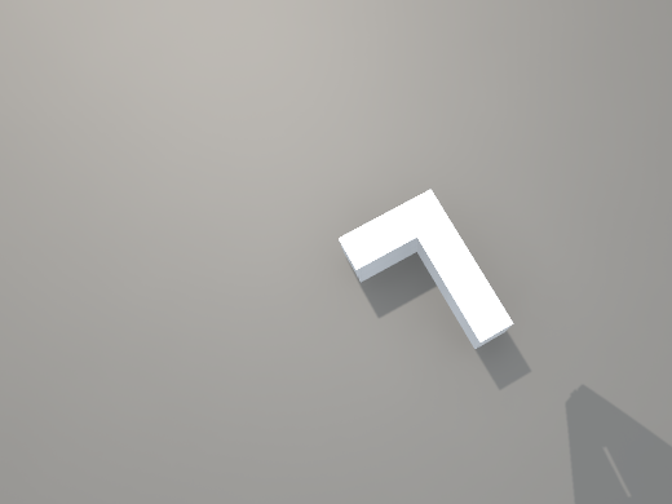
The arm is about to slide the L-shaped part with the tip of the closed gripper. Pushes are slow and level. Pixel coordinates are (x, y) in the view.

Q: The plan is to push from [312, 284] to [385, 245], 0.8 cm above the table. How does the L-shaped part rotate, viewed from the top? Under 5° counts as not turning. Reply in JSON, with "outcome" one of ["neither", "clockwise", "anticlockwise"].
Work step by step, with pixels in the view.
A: In the view, it goes mostly right.
The center of mass is at [430, 262].
The push's line passes above the center of mass.
Pushing right, above the center of mass, turns it clockwise.
Answer: {"outcome": "clockwise"}
